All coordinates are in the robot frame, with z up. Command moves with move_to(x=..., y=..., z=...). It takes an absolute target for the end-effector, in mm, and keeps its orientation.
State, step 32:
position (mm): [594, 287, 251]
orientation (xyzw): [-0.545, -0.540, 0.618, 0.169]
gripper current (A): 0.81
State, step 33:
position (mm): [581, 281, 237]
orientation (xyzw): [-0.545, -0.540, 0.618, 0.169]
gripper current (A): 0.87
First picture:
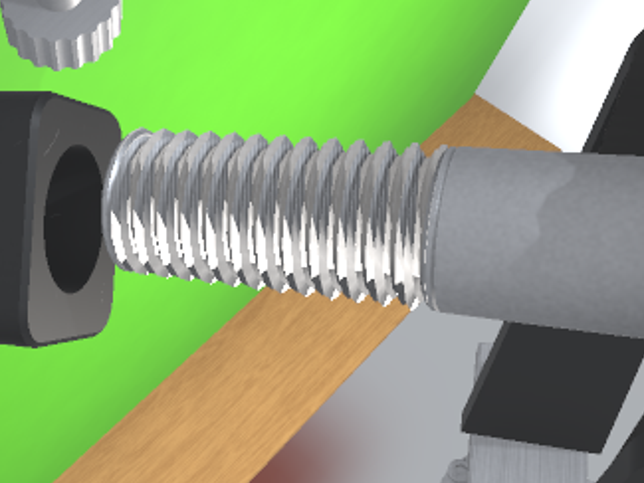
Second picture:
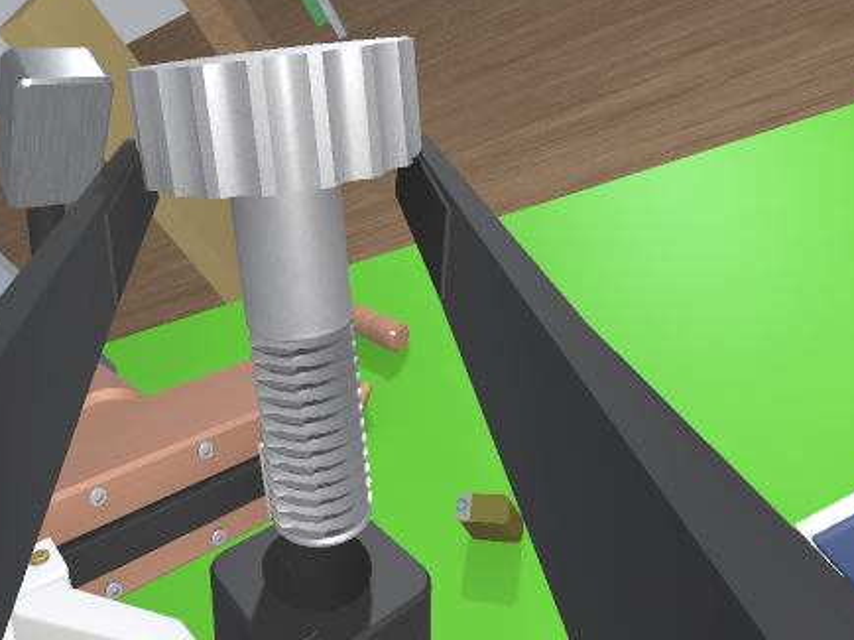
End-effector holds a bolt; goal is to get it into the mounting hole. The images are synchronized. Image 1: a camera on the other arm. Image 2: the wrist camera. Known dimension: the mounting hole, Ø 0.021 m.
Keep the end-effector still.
move_to(x=581, y=281, z=237)
